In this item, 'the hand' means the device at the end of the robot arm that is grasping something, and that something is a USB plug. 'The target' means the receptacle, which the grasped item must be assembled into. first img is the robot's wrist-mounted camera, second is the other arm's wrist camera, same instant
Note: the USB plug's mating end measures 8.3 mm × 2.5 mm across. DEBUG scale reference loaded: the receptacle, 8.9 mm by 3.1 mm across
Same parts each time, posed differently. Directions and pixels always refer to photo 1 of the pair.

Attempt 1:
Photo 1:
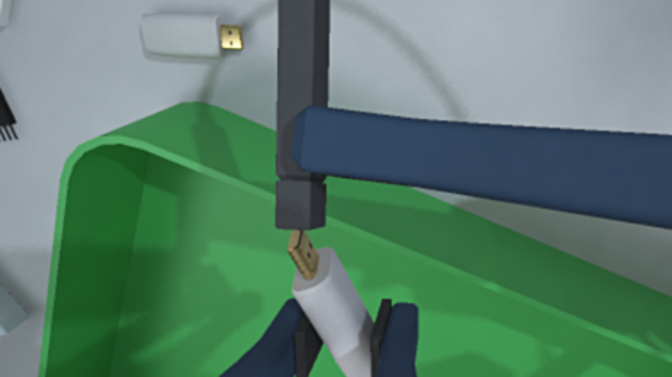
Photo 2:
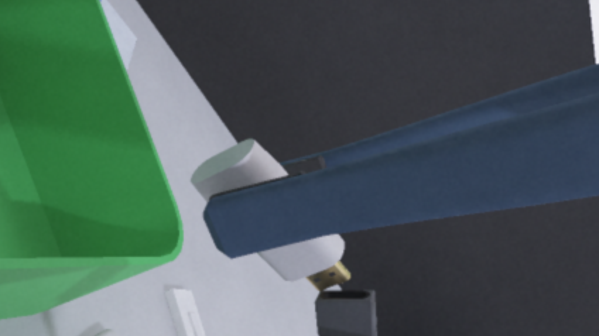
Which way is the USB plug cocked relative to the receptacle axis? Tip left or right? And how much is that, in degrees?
Left, 28 degrees
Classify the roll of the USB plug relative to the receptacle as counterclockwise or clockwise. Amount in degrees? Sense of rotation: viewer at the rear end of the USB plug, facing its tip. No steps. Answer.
Clockwise, 3 degrees
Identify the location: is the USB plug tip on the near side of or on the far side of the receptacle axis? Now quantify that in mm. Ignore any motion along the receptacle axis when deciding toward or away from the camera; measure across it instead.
Far side, 2.8 mm
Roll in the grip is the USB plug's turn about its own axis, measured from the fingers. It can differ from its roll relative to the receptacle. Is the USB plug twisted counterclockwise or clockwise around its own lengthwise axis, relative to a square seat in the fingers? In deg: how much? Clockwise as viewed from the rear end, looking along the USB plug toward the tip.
Clockwise, 9 degrees

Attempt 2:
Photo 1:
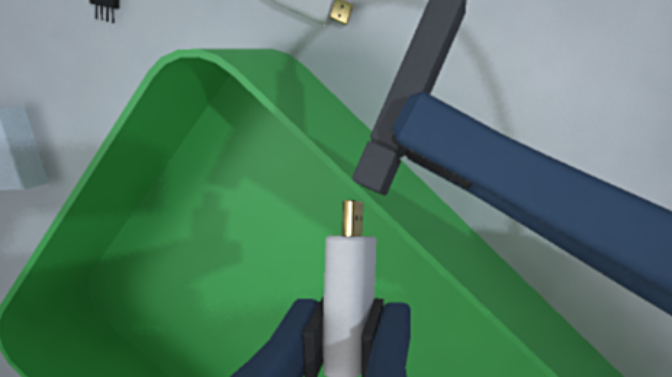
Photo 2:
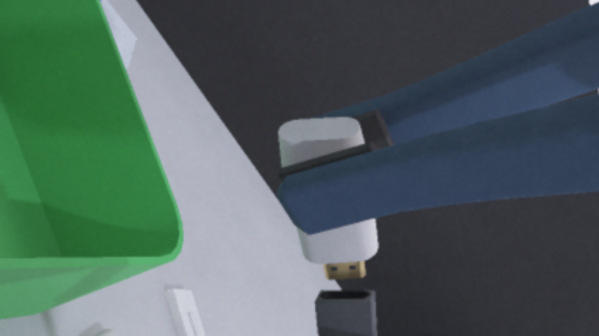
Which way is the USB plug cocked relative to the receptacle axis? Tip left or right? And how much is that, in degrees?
Left, 21 degrees
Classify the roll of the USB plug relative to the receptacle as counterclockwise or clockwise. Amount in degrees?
Counterclockwise, 6 degrees
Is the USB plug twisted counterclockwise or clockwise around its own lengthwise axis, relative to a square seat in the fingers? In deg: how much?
Counterclockwise, 6 degrees

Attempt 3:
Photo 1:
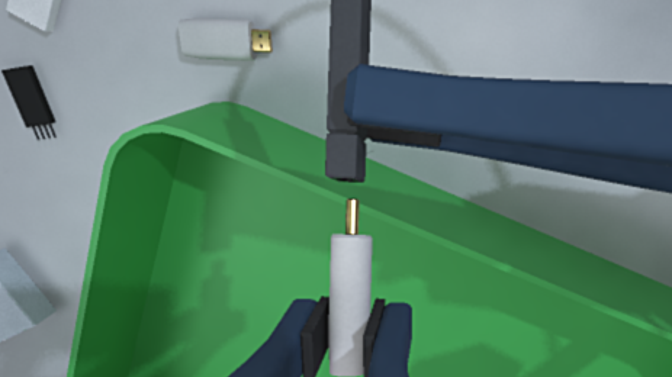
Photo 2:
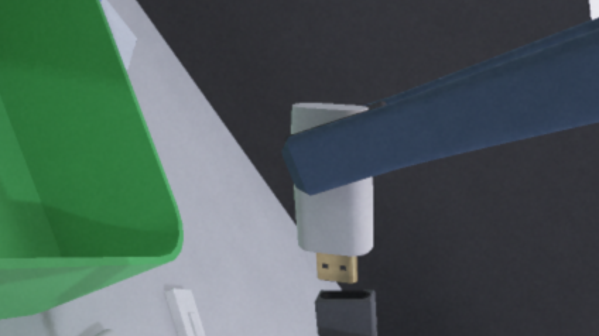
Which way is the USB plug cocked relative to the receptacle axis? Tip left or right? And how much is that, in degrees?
0 degrees
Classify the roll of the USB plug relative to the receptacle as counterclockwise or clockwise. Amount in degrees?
Clockwise, 11 degrees
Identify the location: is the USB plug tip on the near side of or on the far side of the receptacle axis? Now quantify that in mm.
Far side, 0.9 mm
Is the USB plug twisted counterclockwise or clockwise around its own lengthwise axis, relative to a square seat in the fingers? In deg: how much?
Clockwise, 11 degrees

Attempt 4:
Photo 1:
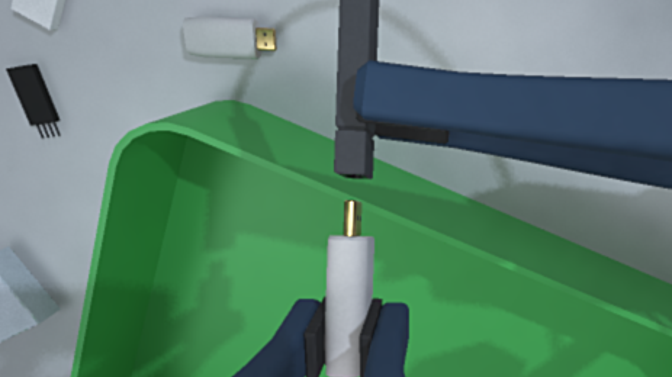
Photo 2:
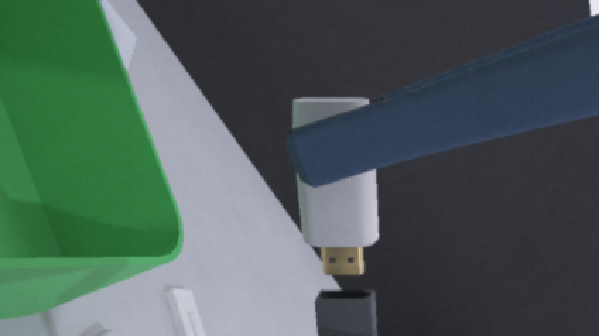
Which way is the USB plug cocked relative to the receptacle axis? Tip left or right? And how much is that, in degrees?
0 degrees
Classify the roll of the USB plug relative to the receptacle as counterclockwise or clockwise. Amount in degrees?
0 degrees
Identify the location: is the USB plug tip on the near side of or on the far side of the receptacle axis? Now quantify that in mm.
0.0 mm
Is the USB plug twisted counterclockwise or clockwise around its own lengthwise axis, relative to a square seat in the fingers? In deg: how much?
0 degrees

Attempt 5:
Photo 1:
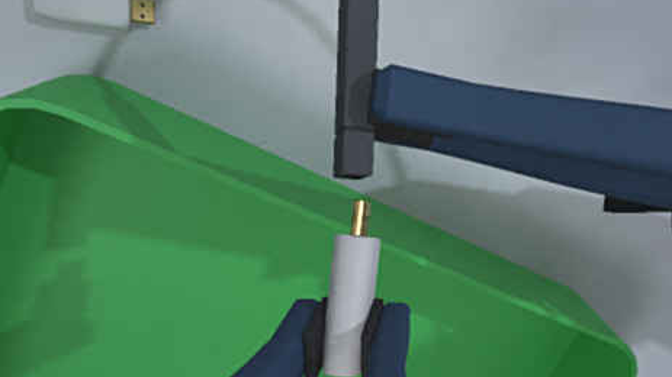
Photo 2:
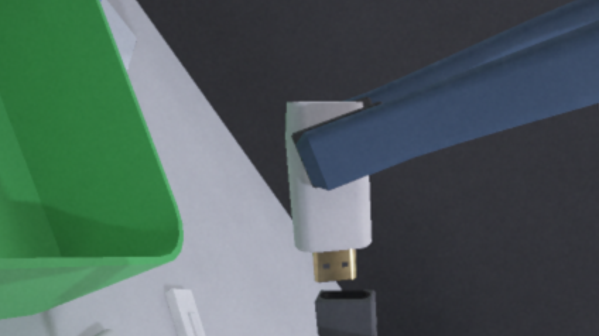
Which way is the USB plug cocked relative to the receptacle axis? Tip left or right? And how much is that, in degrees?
Right, 4 degrees
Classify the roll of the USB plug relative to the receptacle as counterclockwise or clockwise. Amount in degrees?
Counterclockwise, 20 degrees
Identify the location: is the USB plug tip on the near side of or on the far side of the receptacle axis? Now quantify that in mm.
Far side, 1.6 mm
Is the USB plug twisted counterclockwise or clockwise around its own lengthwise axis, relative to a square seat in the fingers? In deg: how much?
0 degrees
